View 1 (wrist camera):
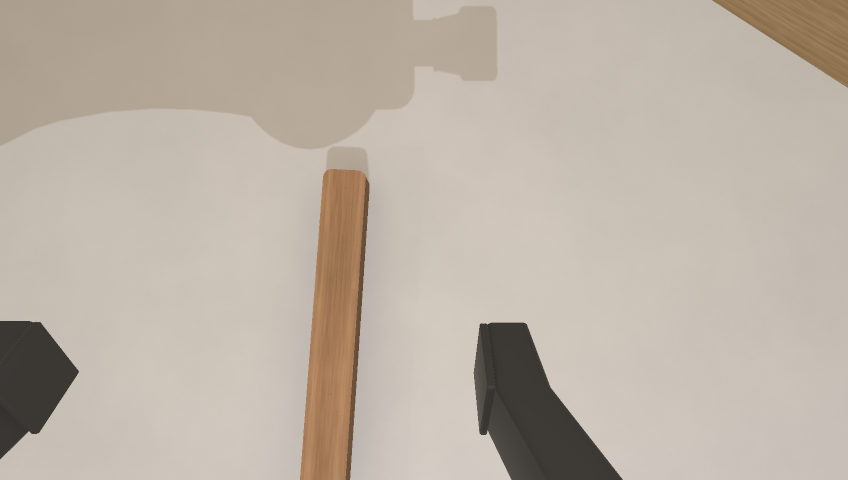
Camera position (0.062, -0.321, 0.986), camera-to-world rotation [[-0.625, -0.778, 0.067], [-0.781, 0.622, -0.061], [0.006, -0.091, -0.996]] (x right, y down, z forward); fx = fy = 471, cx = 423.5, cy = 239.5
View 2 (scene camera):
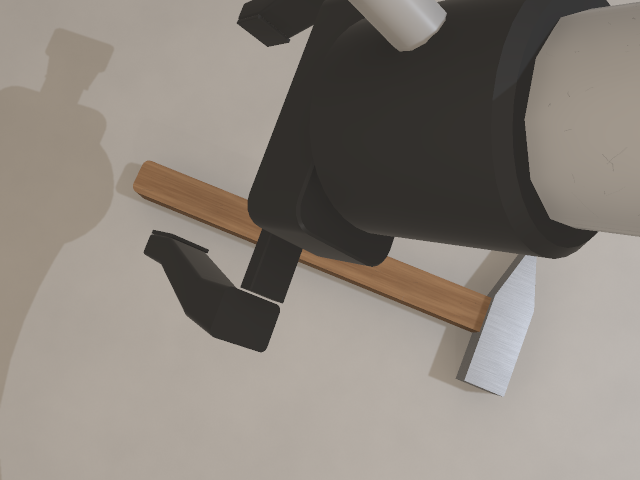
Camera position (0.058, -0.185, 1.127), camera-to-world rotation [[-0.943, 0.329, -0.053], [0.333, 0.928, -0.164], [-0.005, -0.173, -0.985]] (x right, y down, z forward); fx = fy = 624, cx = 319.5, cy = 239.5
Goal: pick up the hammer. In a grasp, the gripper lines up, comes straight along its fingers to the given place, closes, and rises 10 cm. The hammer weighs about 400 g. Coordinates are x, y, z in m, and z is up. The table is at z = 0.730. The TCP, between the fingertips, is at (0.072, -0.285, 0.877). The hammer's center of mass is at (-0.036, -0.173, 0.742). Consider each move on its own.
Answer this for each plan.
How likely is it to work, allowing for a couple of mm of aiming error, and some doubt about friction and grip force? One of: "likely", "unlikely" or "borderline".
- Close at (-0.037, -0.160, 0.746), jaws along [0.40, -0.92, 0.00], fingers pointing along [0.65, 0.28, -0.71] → unlikely
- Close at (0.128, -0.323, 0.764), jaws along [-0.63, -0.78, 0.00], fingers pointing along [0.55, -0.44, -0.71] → unlikely
